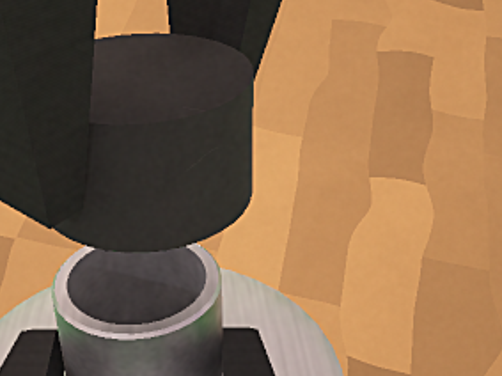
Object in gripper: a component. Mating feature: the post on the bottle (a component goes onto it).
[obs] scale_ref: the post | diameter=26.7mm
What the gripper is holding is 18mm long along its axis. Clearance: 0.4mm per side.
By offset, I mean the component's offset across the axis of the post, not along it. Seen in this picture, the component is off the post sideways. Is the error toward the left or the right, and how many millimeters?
Toward the right, 2.7 mm

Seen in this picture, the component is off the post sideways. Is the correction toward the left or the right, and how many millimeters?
Toward the left, 2.7 mm

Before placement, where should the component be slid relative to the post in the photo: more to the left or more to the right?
It should be slid more to the left.
